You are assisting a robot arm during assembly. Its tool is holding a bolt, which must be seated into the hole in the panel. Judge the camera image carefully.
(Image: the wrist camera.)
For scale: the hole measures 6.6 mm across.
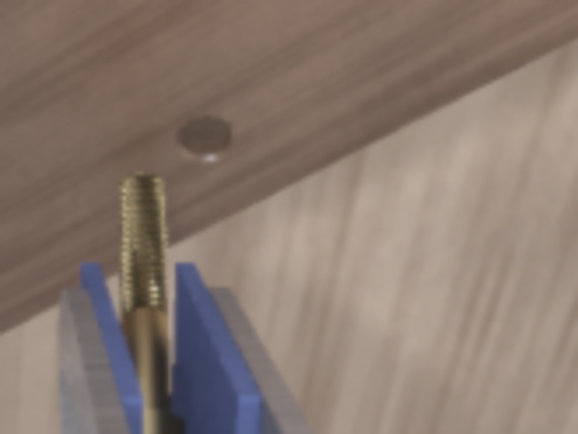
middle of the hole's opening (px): (205, 139)
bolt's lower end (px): (141, 184)
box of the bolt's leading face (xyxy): [119, 171, 163, 197]
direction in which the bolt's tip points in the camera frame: [0.06, -0.74, 0.67]
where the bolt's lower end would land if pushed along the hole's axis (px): (141, 181)
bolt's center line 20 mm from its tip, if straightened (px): (148, 300)

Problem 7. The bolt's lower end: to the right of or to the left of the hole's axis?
left

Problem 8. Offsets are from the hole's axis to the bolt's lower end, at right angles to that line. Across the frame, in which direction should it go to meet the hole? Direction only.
right

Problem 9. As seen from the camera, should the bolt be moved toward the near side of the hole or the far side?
near

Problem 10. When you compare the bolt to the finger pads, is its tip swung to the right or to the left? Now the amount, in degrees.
5° right

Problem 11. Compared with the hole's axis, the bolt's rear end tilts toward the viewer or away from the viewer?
away

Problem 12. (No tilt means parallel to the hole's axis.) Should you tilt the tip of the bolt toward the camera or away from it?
away
